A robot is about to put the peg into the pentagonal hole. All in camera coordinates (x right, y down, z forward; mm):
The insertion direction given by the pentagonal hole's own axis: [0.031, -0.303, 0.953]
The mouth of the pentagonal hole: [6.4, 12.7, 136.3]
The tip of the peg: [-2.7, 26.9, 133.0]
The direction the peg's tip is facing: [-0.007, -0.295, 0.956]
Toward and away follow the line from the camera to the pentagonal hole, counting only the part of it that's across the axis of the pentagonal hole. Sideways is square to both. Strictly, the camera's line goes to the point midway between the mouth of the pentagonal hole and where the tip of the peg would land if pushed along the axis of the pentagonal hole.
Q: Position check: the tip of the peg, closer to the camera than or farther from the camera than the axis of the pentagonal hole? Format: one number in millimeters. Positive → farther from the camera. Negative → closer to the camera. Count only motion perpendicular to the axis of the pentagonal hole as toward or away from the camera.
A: 12.8
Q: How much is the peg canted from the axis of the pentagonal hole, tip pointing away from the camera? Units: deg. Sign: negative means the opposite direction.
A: 1
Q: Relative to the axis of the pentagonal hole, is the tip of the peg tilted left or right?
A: Left
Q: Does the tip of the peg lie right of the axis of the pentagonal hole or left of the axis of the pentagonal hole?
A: Left
